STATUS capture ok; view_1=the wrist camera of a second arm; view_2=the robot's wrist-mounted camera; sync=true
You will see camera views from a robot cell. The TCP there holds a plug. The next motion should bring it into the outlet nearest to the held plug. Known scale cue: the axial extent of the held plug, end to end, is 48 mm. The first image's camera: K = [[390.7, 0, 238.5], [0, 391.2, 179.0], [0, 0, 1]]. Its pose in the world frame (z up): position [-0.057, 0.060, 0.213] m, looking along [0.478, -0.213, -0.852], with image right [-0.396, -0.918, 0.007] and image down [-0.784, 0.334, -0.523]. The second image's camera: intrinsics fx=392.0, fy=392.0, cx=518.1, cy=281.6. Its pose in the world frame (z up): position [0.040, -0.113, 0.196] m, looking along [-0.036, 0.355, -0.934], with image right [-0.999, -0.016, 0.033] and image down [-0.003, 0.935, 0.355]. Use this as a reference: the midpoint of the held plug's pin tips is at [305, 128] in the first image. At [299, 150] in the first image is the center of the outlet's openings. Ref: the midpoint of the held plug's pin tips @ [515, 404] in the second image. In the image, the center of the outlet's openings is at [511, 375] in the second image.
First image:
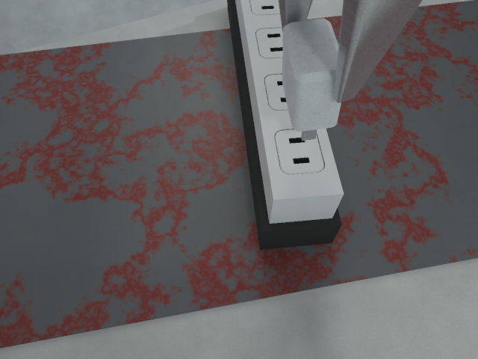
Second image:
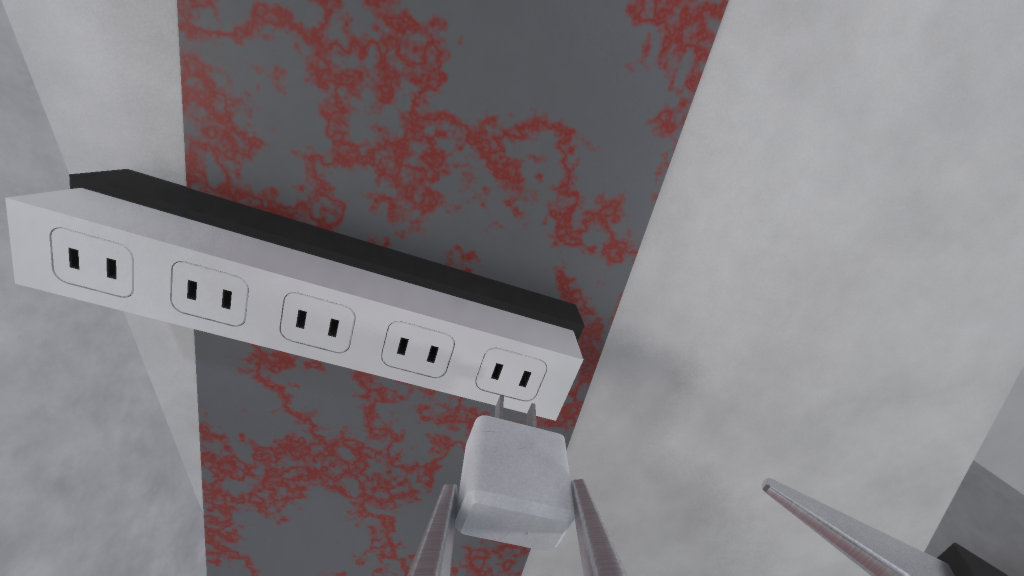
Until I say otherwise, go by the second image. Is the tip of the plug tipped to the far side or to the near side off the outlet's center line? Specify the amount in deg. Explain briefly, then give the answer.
If it were straight, the plug would be seen about 38° from end-on
It's seen about 43° from end-on
Its tail end leans 43 - 38 = 5° to the far side, so its tip points to the near side
Answer: Near side, 5°
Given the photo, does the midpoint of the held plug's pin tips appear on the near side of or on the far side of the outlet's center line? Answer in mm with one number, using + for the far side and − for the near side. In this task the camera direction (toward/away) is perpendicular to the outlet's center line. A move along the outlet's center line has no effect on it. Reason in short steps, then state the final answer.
The second image: tip at [515, 404], outlet at [511, 375]
The first image: tip at [305, 128], outlet at [299, 150]
Let g be the gap along the axis, d the offset away from the second image's camera, and s the offset to the right in the second image
s ≈ 1.3 mm
In the second image it looks 11.1 mm out along the axis: 0.56 g + 0.83 d - 0.01 s = 11.1
In the first image it looks 10.6 mm out along the axis: 0.6 g - 0.52 d - 0.61 s = 10.6
Solving: g = 19.3 mm, d = 0.4 mm
Answer: 0.4
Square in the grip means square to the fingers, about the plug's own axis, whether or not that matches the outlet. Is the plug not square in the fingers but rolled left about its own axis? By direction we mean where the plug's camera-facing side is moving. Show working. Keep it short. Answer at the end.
Across its tip, its midline runs from [497, 400] to [532, 409]
Square in the fingers, that would run from [497, 404] to [533, 404]
So it's rolled about 19° right
Answer: No
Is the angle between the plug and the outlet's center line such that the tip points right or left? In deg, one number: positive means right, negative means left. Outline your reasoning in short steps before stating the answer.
Tip at [515, 404]
30 mm back along its center line: [514, 472]
If it were straight, that would be at [517, 466]
The difference has a component of 3.2 px left
At about 3.16 px/mm, that's 3.2 / 3.16 = 1.0 mm
Its tail end leans asin(1.0 / 30) = 2° that way, so its tip points right
Answer: 2
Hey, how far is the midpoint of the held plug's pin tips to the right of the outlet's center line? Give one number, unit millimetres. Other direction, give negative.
1.3
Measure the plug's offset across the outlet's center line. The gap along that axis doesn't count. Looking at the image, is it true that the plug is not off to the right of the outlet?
No
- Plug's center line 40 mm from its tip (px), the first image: [312, 61]
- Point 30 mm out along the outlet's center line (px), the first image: [308, 110]
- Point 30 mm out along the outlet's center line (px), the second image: [512, 423]
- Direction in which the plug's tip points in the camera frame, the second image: [0.00, -0.43, 0.90]
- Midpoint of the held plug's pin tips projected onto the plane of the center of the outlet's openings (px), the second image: [514, 375]
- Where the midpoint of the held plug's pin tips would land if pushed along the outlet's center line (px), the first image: [299, 152]
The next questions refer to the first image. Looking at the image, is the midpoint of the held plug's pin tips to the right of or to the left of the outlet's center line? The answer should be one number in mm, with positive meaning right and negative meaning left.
0.7
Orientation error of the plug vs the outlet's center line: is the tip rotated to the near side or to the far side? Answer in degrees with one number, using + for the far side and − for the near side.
2
